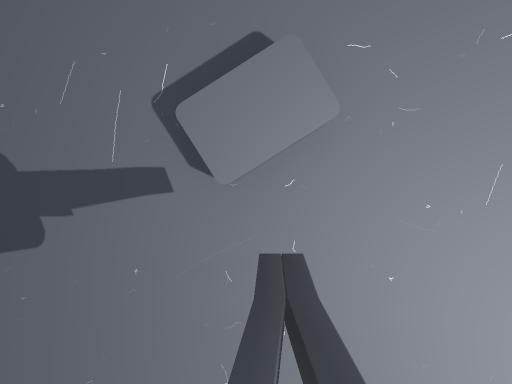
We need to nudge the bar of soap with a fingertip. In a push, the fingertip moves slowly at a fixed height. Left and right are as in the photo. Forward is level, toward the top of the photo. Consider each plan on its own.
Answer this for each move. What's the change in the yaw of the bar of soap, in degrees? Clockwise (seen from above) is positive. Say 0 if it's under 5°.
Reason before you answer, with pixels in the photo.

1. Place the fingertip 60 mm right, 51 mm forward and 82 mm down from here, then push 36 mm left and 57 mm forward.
Center of mass: (257, 115)
Path: (356, 159) to (305, 77)
Looking along the push, its line passes 43 mm right of the center of mass.
Pushing on the right turns it counterclockwise.
Answer: -35

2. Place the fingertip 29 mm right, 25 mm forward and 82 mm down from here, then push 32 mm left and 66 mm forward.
Center of mass: (257, 115)
Path: (311, 196) to (266, 102)
Looking along the push, its line passes 10 mm right of the center of mass.
Pushing on the right turns it counterclockwise.
Answer: -19

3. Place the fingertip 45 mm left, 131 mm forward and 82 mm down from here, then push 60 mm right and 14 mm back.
Center of mass: (257, 115)
Path: (205, 43) to (291, 63)
Looking along the push, its line passes 41 mm left of the center of mass.
Pushing on the left turns it clockwise.
Answer: 28

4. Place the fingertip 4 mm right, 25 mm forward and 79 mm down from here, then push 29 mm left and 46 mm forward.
Center of mass: (257, 115)
Path: (277, 197) to (235, 130)
Looking along the push, its line passes 18 mm left of the center of mass.
Pushing on the left turns it clockwise.
Answer: 32

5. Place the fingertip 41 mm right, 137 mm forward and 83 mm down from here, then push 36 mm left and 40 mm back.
Center of mass: (257, 115)
Path: (329, 35) to (277, 94)
The line of the push goes through the center of mass.
That leaves almost no lever to turn it.
Answer: 0
